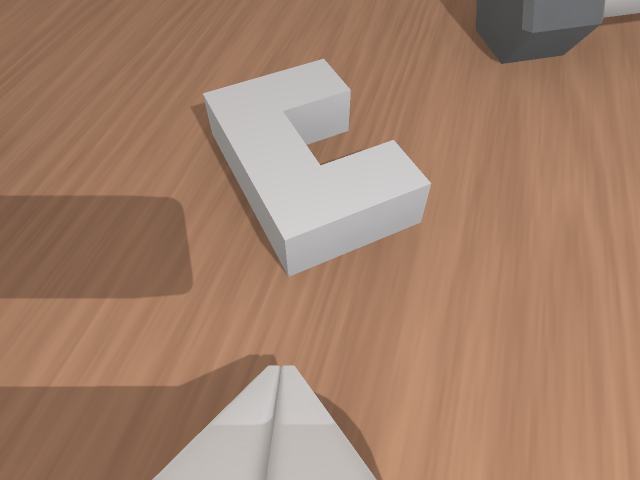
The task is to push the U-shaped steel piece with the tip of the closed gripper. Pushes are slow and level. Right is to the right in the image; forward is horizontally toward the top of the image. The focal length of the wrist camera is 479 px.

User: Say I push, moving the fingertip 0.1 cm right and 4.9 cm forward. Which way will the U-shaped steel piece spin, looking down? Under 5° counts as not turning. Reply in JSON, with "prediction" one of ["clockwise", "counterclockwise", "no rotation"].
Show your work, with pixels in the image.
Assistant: The push goes from (281, 377) to (293, 228).
In the image, it goes mostly up.
The center of mass is at (299, 158).
The push's line passes through the center of mass.
Pushing up, through the center of mass, slides it with almost no turn.
Answer: {"prediction": "no rotation"}
